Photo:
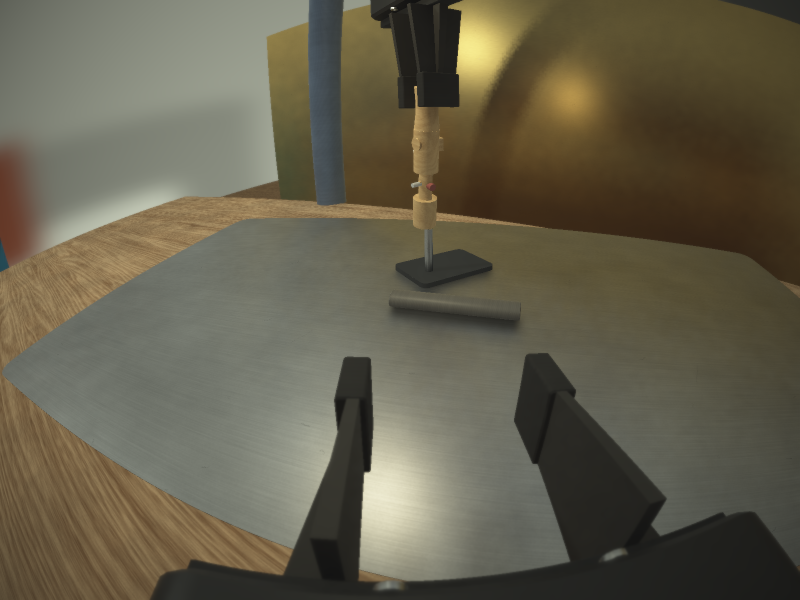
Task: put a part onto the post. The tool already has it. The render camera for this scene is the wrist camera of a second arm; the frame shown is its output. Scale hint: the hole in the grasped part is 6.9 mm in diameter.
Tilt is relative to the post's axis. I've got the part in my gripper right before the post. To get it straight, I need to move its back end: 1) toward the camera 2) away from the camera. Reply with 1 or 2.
2
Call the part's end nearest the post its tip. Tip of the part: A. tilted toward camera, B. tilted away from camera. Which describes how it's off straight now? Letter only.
B
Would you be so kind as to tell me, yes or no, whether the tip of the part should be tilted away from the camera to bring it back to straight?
No
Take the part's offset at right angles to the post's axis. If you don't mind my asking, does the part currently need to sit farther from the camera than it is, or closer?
farther
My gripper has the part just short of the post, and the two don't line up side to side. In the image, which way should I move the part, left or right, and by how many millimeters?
Right, 3.0 mm
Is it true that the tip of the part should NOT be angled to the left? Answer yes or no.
yes
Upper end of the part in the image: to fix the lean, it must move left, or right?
left
